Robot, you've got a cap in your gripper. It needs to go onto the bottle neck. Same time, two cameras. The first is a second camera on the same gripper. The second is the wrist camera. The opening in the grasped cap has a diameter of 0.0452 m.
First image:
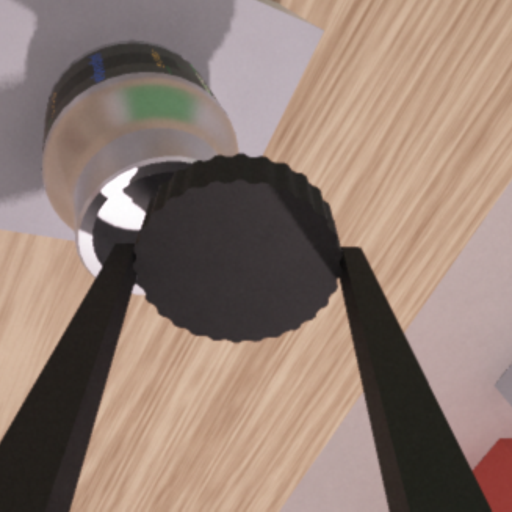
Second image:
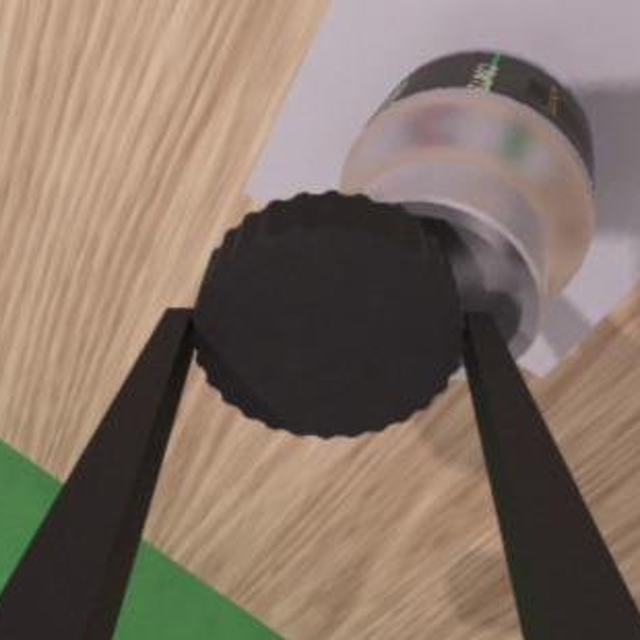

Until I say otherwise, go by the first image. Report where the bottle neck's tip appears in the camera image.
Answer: [164, 232]

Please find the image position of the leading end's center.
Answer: [239, 237]

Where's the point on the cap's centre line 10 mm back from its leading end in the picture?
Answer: [238, 264]

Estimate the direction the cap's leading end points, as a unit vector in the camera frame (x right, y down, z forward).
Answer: [0.01, -0.45, 0.90]

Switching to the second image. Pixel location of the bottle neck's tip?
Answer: [428, 295]

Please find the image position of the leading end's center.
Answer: [329, 300]

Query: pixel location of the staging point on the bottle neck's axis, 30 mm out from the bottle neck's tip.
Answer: [389, 405]

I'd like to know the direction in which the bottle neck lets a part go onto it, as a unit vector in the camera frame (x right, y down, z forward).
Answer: [0.33, -0.41, 0.85]

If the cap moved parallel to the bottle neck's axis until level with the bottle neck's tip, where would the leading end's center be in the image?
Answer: [343, 277]

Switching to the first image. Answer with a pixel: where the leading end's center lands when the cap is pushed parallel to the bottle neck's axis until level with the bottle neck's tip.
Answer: [230, 219]

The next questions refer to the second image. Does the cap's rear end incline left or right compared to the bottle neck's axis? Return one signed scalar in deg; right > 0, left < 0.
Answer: 18

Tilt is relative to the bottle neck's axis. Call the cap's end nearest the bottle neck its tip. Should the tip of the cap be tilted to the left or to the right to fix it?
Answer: The tip should be tilted to the right.

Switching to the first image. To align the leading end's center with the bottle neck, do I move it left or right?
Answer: left

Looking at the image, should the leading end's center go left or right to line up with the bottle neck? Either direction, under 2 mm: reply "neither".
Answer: left
